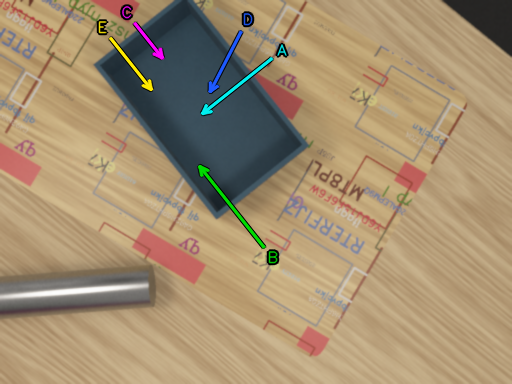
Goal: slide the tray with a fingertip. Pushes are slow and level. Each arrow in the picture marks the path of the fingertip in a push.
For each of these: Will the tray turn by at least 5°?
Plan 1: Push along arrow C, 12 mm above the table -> No.
